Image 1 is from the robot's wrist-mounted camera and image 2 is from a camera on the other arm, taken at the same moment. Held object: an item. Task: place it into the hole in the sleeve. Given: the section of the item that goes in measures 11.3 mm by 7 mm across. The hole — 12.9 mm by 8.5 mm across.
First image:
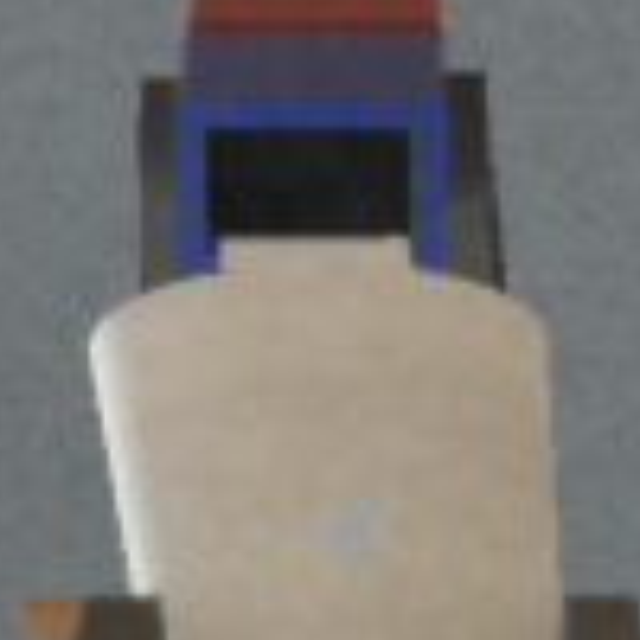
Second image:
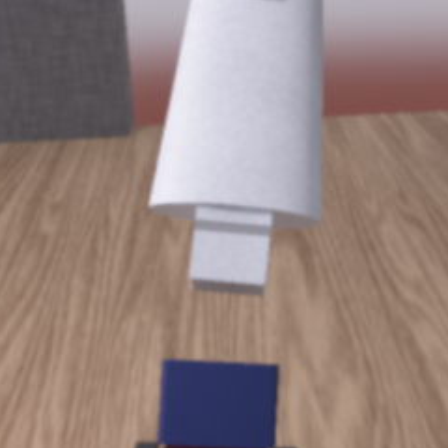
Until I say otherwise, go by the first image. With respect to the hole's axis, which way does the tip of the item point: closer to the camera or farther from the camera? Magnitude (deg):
farther, 8.1°
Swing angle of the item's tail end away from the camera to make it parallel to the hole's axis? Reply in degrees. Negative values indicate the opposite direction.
8.1
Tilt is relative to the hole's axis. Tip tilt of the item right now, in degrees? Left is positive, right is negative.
+2.4°
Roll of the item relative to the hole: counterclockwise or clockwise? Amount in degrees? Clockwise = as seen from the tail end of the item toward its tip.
clockwise, 0.2°
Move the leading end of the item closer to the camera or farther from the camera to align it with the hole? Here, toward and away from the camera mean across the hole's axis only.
closer
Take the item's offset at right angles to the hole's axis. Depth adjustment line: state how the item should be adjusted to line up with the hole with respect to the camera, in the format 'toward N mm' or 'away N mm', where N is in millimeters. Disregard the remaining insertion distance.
toward 1.9 mm
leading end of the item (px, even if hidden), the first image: (312, 291)
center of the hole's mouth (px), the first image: (310, 192)
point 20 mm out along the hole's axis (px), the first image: (304, 319)
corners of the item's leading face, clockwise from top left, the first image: (224, 240), (400, 238), (400, 342), (225, 344)
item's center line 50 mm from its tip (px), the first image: (344, 568)
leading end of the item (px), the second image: (227, 287)
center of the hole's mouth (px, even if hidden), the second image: (221, 364)
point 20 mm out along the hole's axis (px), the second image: (228, 234)
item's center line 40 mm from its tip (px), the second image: (252, 45)
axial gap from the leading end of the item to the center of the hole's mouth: 11.5 mm
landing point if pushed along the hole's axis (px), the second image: (223, 363)
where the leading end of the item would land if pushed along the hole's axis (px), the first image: (315, 220)
